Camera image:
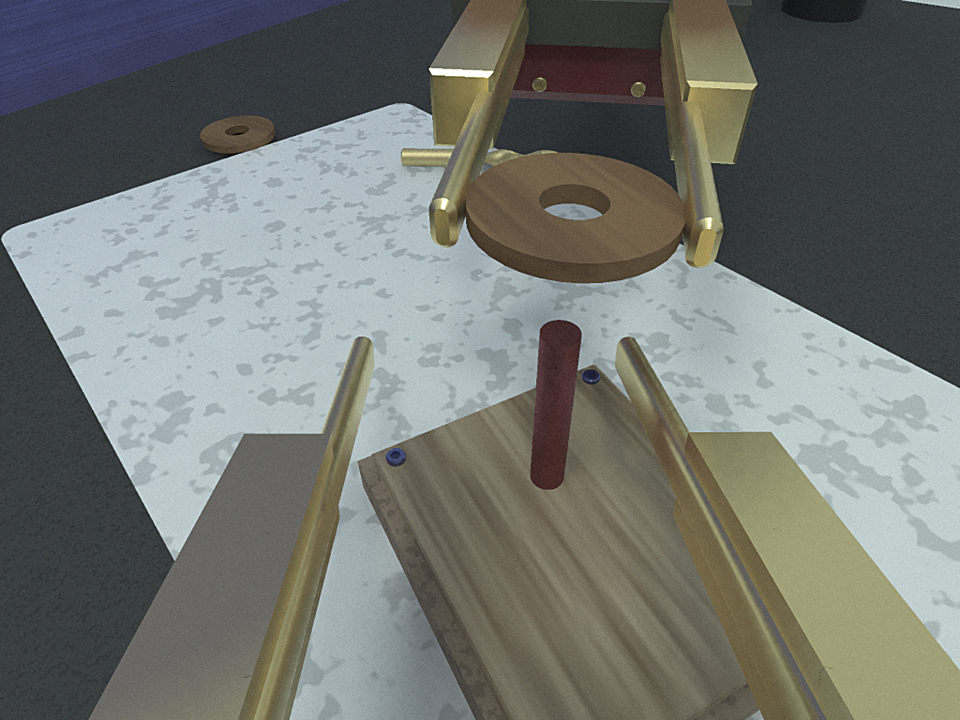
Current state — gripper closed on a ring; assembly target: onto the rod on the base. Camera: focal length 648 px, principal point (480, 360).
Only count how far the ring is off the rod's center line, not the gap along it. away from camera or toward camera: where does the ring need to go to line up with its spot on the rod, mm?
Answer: toward camera, 3.2 mm
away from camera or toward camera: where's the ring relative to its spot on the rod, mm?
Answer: away from camera, 3.2 mm
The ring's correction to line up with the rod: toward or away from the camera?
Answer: Toward
